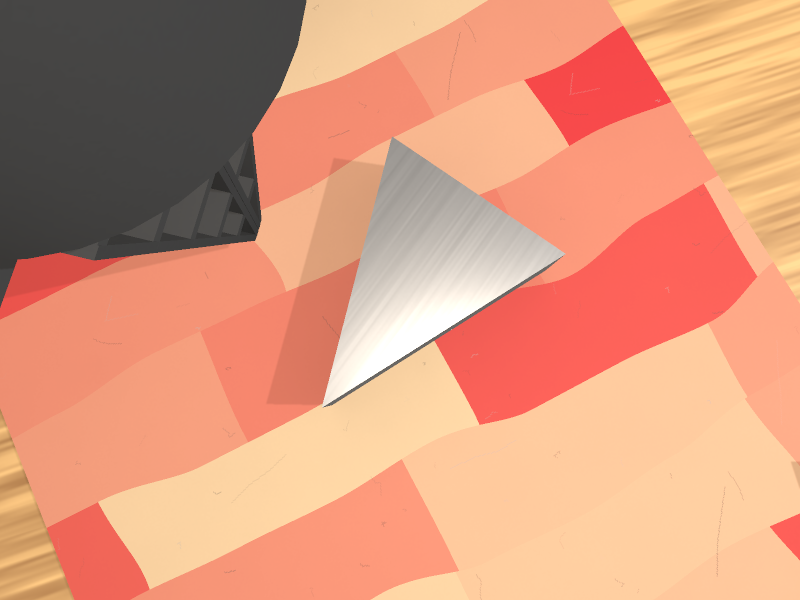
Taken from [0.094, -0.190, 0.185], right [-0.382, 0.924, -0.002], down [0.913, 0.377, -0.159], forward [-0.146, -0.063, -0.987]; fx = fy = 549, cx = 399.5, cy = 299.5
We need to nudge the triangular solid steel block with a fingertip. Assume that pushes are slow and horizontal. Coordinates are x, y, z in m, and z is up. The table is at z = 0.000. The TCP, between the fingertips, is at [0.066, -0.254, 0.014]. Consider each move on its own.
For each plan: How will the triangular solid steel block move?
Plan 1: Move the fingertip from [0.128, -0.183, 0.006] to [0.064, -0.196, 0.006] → It slides, and turns clockwise by about 20° (seen from above).
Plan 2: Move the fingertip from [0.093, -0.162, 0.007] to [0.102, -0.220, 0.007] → It slides, and turns clockwise by about 20° (seen from above).
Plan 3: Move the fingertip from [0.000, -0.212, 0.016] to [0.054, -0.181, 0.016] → It slides, and turns clockwise by about 25° (seen from above).
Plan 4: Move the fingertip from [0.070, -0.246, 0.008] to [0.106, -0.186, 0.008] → It slides, and turns counterclockwise by about 30° (seen from above).
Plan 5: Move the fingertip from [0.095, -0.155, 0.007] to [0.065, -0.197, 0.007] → It slides, and turns clockwise by about 10° (seen from above).
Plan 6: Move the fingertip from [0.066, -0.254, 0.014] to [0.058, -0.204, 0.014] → It slides along with almost no turn.
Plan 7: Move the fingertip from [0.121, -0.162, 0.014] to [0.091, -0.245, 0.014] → It slides, and turns clockwise by about 40° (seen from above).
